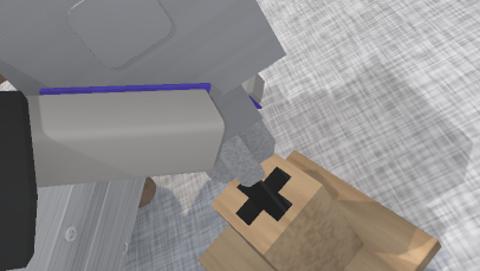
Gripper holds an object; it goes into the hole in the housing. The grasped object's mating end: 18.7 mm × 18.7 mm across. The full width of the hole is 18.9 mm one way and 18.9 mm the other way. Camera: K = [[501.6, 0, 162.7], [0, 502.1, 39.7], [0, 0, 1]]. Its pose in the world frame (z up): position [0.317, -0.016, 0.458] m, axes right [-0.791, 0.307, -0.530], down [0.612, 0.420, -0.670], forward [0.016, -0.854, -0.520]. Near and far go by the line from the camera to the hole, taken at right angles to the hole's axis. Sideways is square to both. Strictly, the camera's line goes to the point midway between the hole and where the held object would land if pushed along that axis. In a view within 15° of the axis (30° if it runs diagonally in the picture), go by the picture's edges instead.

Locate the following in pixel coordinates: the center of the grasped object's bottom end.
(247, 163)
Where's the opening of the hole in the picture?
(263, 195)
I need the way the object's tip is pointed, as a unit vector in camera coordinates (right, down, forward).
[0.51, 0.69, 0.51]
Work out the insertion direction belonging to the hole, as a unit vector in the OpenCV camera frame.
[0.53, 0.67, 0.52]
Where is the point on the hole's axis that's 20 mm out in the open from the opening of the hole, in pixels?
(232, 158)
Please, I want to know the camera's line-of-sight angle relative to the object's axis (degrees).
43
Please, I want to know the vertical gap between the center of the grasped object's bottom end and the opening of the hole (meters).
0.0226
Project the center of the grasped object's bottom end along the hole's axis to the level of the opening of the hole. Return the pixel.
(282, 206)
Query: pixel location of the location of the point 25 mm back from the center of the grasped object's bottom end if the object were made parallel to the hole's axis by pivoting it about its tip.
(199, 104)
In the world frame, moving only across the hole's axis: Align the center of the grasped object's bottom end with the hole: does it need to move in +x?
yes
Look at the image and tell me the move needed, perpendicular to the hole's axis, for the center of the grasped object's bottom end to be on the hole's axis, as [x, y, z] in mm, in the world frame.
[2.6, -6.9, 0.0]
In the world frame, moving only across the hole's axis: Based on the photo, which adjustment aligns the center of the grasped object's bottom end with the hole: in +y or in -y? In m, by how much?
0.0069 m -y
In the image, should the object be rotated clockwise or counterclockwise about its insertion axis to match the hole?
counterclockwise
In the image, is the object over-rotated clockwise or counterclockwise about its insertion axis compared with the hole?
clockwise
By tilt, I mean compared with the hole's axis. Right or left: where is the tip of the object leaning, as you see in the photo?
left
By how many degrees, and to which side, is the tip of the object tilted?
2° to the left
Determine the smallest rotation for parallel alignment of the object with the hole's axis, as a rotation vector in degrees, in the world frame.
[0, 2, 0]
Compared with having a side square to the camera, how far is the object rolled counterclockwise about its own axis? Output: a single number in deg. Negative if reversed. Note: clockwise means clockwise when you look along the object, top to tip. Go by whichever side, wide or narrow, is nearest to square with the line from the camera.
-6
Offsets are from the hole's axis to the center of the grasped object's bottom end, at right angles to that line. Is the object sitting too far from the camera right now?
No
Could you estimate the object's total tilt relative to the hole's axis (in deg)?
2
